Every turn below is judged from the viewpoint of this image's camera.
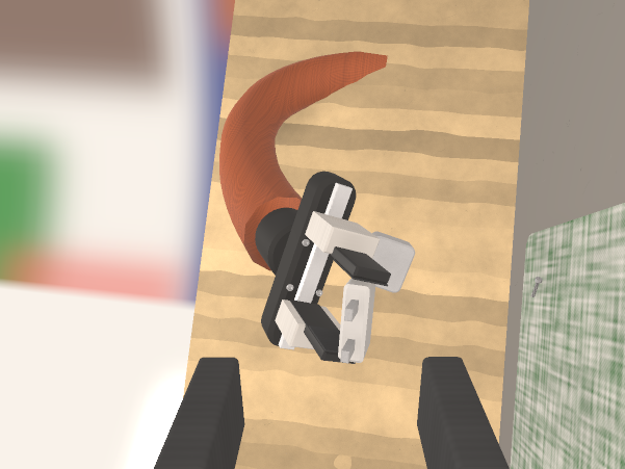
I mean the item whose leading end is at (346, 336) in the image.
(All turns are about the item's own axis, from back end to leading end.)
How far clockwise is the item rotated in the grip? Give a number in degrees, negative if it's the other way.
-15
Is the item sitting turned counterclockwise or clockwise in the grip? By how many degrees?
15° counterclockwise
